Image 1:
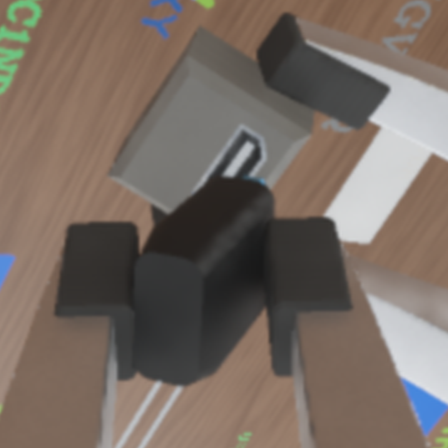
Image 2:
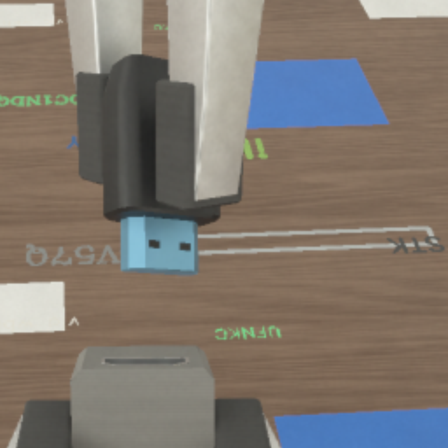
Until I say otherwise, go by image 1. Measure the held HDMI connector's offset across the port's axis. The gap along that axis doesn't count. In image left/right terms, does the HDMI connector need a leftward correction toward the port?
Yes
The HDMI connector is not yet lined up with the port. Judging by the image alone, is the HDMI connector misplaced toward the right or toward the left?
Toward the right
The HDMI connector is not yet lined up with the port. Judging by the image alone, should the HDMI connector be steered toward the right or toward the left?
Toward the left
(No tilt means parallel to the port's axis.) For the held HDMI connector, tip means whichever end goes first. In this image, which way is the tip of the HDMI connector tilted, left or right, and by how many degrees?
Right, 13.6 degrees
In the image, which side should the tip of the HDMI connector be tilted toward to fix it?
Left
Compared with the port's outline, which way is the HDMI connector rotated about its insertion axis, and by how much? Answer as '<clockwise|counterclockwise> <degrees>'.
counterclockwise 30.6
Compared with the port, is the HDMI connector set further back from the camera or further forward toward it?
Further forward
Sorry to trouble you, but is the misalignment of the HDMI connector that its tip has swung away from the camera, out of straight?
Yes
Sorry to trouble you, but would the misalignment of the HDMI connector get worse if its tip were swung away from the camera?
Yes
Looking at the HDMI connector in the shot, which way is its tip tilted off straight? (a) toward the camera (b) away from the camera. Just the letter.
b
